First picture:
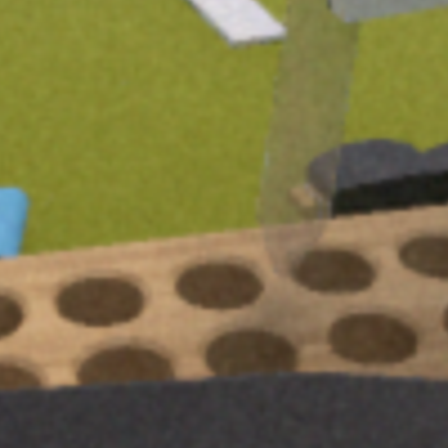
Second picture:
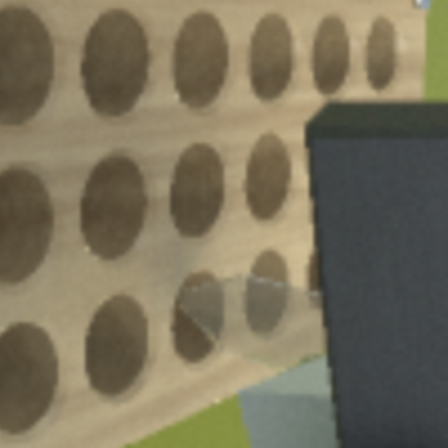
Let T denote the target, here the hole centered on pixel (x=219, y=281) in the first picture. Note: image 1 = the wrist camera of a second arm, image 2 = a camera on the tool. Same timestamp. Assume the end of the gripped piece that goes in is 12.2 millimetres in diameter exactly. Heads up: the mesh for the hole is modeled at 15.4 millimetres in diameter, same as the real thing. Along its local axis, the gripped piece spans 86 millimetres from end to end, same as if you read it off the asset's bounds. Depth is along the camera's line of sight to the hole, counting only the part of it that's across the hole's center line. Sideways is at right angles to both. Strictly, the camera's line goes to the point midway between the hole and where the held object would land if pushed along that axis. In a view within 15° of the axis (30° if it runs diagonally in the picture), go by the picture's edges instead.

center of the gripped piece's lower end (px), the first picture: (283, 274)
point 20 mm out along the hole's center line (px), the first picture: (223, 180)
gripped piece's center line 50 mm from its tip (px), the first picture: (325, 2)
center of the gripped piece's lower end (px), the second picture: (185, 299)
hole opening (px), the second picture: (203, 317)
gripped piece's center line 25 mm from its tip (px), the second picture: (316, 335)
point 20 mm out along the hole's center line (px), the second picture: (309, 339)
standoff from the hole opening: 3.6 mm
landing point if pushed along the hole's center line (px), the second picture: (167, 295)
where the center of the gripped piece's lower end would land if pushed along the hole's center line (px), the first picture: (282, 292)
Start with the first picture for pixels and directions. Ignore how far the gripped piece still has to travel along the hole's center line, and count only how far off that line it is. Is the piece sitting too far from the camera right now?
No
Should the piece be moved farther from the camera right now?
Yes
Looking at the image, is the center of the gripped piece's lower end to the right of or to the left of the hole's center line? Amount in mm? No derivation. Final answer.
right, 10.9 mm
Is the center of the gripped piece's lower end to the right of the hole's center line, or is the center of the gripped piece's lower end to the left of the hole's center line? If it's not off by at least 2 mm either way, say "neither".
right
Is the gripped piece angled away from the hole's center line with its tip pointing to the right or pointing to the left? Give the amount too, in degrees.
left, 5°
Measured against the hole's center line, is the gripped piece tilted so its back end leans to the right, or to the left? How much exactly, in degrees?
right, 5°
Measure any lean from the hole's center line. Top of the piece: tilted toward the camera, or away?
Away
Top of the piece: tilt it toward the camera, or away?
Toward
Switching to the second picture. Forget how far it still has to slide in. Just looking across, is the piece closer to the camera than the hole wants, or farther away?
closer
